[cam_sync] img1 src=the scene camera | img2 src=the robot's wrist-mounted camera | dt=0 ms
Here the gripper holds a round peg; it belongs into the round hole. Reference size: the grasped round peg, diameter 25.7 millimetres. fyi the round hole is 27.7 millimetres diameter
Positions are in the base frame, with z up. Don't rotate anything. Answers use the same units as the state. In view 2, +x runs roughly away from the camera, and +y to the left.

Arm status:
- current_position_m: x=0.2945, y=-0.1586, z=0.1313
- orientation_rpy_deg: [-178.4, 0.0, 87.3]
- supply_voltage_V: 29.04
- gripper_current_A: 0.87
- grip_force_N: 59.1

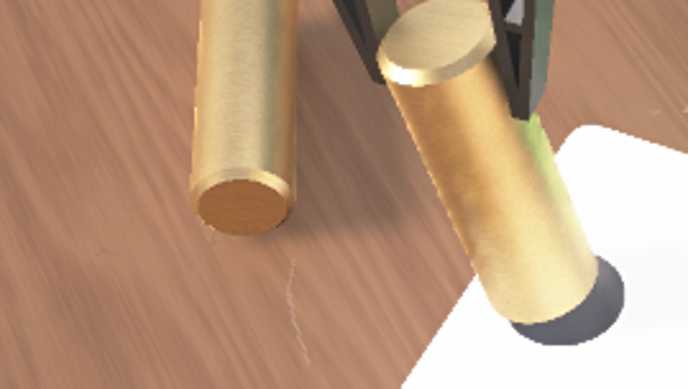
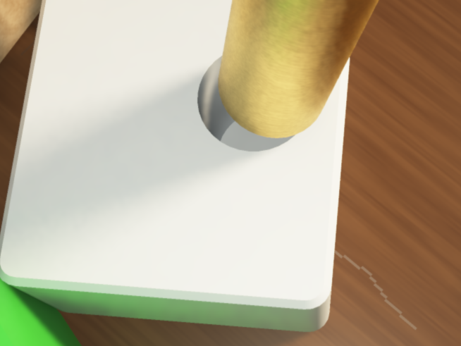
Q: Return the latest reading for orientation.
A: [-178.4, 0.0, 87.3]
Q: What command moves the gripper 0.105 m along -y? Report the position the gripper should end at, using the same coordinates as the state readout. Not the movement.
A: x=0.2945, y=-0.2636, z=0.1313
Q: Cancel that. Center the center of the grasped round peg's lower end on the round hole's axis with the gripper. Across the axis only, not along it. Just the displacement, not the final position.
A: x=-0.0002, y=0.0043, z=0.0000
